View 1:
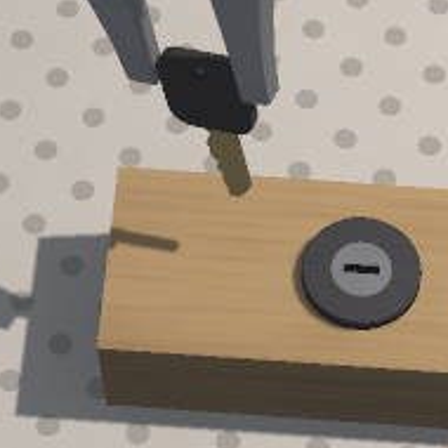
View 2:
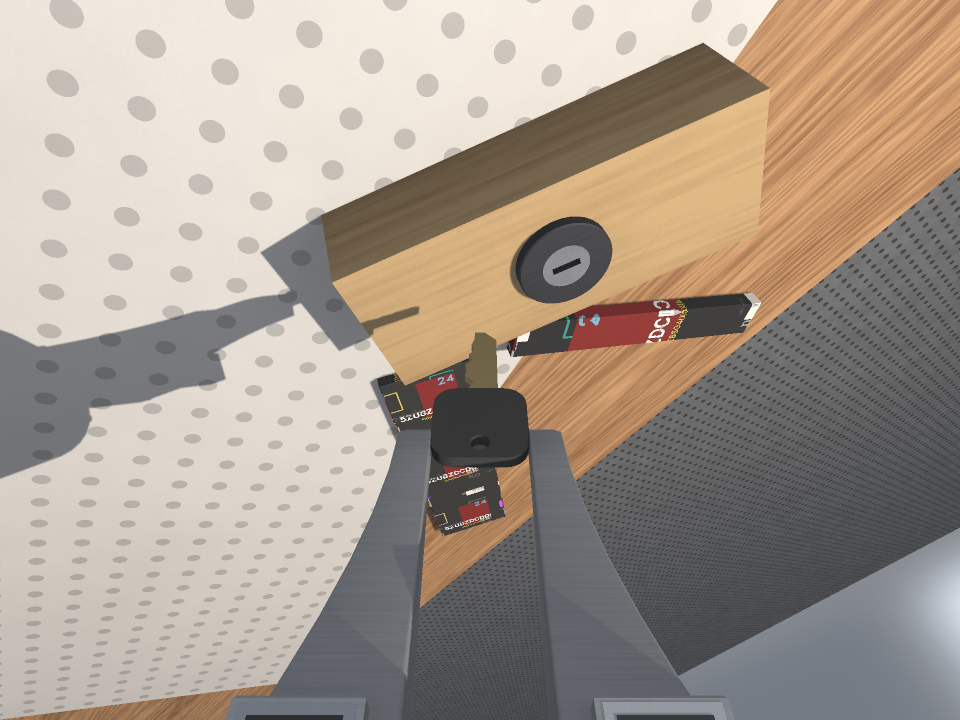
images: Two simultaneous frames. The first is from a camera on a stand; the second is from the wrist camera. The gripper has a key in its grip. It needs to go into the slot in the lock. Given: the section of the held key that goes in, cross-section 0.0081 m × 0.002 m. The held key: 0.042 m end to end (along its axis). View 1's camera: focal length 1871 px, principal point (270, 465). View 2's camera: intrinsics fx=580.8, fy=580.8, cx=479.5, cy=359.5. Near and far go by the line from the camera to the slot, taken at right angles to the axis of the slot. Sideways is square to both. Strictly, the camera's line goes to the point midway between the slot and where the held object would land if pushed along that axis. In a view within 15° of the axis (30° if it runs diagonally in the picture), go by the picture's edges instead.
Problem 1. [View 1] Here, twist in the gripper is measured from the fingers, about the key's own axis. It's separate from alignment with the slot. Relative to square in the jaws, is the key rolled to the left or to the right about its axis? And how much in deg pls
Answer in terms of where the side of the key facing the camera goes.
0°
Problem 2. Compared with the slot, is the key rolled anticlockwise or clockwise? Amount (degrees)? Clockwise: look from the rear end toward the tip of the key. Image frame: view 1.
Clockwise, 19°
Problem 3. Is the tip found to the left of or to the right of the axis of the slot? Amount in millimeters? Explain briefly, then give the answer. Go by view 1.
Tip at (236, 193), slot at (361, 269)
Gap along the axis ≈ 18.1 mm
Pushed straight in, it lands at (237, 232)
Its miss has a component of 126.4 px to the left
Scale that way ≈ 4.31 px/mm
Offset = 126.4 / 4.31 = 29.3 mm
Answer: Left, 29.3 mm
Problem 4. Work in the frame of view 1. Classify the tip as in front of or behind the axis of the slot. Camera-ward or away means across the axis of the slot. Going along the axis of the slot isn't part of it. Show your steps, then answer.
View 1: tip at (236, 193), slot at (361, 269)
View 2: tip at (479, 335), slot at (566, 266)
Let g be the gap along the axis, d the offset away from view 1's camera, and s the offset to the right in view 1
s ≈ -29.4 mm
In view 1 it looks 13.5 mm out along the axis: 0.47 g + 0.88 d + 0.06 s = 13.5
In view 2 it looks 3.4 mm out along the axis: 0.7 g - 0.7 d + 0.13 s = 3.4
Solving: g = 18.0 mm, d = 7.7 mm
Answer: Behind
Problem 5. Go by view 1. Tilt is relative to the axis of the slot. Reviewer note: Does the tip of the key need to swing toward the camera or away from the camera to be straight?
The tip needs to swing 12° away from the camera.
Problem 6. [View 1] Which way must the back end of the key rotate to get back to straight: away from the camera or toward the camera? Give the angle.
Toward the camera, 12°
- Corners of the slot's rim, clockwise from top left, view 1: (343, 263), (379, 266), (379, 274), (343, 272)
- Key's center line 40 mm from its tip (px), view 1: (198, 61)
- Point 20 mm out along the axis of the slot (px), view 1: (366, 226)
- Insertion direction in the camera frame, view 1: [-0.01, 0.38, 0.93]
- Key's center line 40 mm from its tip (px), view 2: (479, 456)
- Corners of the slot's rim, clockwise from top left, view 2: (552, 269), (579, 257), (581, 263), (553, 275)
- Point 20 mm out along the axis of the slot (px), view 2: (594, 312)
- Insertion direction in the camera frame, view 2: [-0.27, -0.71, 0.65]
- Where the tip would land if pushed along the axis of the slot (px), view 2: (462, 290)
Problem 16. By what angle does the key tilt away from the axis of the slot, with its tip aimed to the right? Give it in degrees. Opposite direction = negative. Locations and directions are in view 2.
+11
